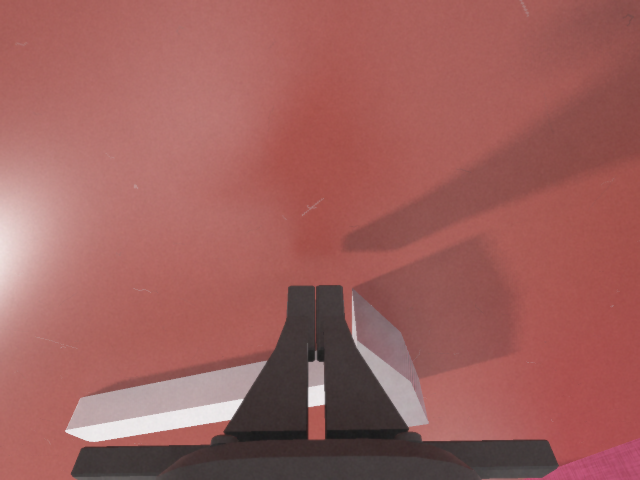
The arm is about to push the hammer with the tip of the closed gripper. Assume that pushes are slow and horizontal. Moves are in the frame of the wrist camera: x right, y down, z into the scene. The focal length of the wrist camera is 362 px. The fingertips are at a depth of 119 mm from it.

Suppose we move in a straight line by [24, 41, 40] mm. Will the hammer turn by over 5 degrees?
Yes.

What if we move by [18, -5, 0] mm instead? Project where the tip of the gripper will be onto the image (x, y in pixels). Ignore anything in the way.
[370, 275]
